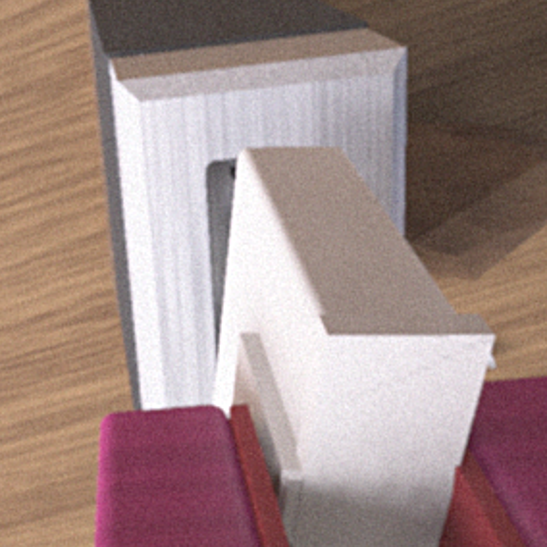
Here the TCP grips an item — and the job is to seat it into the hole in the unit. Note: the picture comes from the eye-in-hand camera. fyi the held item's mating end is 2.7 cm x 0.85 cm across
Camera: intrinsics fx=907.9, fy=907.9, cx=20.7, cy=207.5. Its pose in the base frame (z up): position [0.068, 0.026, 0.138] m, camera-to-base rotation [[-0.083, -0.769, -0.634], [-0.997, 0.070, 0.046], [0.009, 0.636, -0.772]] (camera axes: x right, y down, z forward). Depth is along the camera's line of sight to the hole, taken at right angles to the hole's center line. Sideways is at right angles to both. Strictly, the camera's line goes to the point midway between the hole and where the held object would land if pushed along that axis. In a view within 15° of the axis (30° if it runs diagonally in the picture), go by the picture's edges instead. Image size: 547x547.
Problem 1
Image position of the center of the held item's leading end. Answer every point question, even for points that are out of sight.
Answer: (273, 285)

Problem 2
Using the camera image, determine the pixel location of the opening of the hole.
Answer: (257, 287)

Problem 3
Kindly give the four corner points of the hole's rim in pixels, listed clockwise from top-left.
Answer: (203, 161), (299, 150), (306, 403), (219, 411)

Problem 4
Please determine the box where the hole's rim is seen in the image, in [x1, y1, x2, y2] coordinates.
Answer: [203, 150, 306, 411]

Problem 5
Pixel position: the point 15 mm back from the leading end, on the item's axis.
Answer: (318, 396)

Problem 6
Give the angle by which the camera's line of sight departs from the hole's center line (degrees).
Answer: 27

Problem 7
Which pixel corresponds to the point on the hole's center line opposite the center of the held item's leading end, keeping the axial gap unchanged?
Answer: (279, 331)

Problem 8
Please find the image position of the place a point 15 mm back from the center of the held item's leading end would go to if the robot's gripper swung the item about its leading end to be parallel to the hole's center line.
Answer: (320, 371)

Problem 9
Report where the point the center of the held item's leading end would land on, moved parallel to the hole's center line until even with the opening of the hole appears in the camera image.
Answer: (252, 245)

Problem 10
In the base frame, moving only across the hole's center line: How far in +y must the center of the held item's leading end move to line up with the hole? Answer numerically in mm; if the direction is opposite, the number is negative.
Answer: -0.5

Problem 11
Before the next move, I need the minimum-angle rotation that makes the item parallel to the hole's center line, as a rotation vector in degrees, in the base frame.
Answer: [0, 8, 0]

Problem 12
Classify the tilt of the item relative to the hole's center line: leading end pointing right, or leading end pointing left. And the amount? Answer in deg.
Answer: 4° right

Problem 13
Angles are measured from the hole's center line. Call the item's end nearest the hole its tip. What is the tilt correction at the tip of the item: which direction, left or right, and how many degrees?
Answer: Left, 4°

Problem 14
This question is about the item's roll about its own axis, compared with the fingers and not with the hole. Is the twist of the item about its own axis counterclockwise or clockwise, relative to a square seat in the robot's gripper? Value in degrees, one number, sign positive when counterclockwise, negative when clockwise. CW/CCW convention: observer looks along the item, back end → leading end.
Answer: -6

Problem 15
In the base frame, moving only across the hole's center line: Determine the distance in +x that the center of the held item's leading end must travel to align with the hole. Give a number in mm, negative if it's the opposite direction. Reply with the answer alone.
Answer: -4.3

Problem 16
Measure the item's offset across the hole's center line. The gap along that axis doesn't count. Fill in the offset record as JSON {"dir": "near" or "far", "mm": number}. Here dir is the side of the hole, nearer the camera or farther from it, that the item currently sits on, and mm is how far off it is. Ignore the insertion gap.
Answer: {"dir": "near", "mm": 4.4}

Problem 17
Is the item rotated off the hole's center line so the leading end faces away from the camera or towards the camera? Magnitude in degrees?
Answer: 8° towards

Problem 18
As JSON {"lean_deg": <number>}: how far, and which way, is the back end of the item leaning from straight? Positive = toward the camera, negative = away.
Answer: {"lean_deg": -8}

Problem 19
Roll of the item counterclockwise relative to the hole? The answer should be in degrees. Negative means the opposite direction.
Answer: -6
